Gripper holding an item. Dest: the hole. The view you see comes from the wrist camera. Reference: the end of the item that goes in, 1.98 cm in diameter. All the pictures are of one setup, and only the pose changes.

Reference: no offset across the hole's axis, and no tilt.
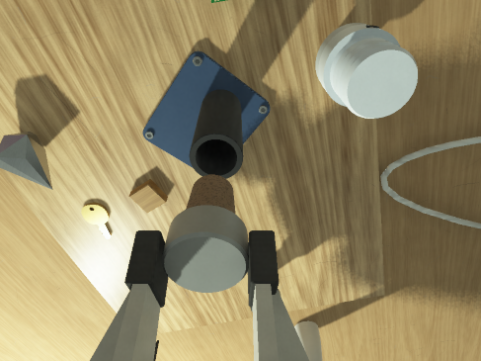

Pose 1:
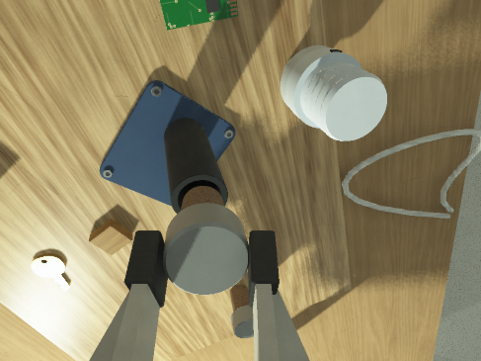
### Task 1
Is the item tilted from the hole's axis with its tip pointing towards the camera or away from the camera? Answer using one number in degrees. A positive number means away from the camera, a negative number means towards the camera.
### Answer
+12

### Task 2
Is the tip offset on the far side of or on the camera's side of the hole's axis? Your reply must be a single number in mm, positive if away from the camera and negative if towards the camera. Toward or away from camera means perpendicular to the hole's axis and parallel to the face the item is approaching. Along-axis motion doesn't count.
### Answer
-4
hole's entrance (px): (200, 198)
